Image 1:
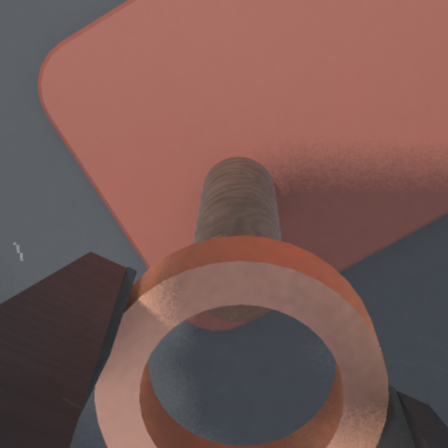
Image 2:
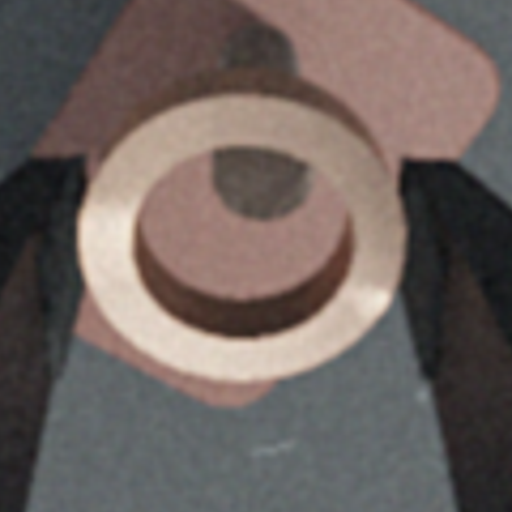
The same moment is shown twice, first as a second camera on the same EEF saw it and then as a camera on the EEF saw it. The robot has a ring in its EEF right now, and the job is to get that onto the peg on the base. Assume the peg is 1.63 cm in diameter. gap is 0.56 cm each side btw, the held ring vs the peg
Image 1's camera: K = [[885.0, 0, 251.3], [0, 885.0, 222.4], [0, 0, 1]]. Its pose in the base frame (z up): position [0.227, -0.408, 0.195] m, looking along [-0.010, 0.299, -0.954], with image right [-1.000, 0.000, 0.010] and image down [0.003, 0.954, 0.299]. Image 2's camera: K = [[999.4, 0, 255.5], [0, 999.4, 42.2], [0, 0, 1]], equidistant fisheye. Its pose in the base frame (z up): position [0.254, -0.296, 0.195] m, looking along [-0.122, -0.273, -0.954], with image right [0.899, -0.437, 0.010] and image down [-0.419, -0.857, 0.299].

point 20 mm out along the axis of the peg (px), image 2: [266, 237]
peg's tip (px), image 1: [237, 277]
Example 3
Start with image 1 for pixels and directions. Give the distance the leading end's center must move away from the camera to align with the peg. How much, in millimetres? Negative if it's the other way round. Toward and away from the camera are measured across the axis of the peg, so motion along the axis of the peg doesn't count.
-5.5
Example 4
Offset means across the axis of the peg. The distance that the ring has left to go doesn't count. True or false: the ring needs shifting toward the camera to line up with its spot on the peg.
True
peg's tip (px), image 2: [263, 174]
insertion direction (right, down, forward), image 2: [-0.01, -0.30, 0.95]
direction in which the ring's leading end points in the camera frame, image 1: [0.00, -0.30, 0.95]
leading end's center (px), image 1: [242, 363]
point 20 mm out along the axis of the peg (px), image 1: [236, 327]
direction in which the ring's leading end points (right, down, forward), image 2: [-0.02, -0.30, 0.95]
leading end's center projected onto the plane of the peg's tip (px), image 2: [242, 146]
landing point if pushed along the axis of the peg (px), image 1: [242, 308]
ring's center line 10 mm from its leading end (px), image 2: [242, 245]
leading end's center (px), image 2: [242, 209]
